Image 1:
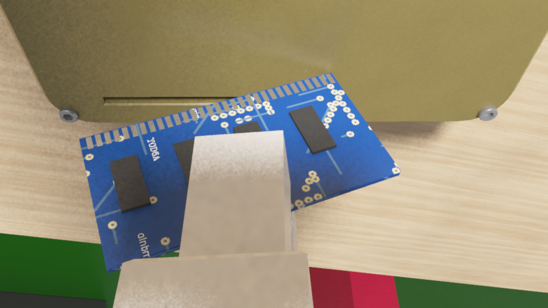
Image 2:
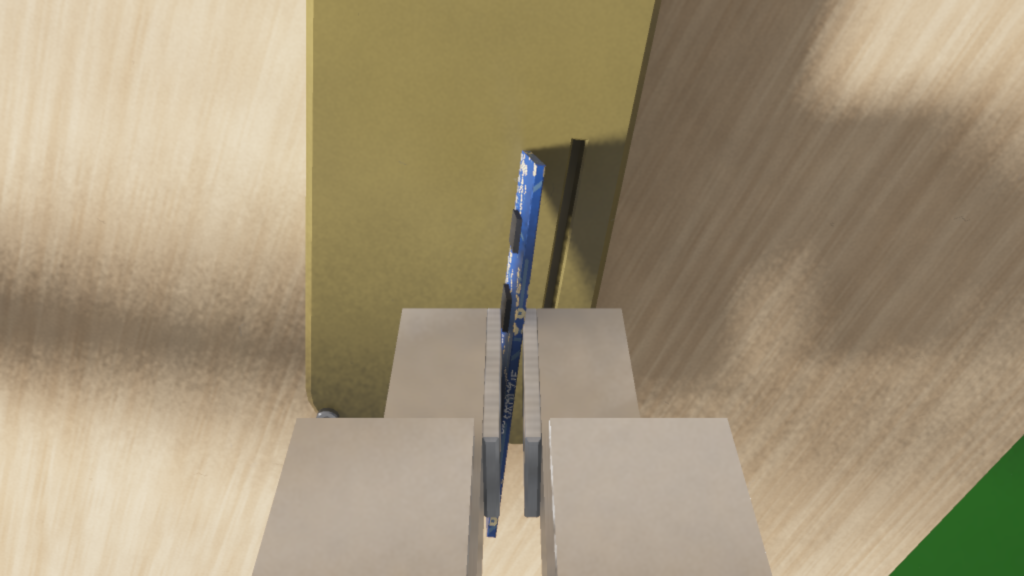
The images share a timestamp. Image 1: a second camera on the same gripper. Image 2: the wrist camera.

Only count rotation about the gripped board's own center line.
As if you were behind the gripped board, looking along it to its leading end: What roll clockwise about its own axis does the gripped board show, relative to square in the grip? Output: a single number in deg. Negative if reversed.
7
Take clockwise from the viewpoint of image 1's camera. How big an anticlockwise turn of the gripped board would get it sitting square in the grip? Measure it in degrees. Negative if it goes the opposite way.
7
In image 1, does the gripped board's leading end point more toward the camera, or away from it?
Away
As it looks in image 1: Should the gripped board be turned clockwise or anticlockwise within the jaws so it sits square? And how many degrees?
7° anticlockwise
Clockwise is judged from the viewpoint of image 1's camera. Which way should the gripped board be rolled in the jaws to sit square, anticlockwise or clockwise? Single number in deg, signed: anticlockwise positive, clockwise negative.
7
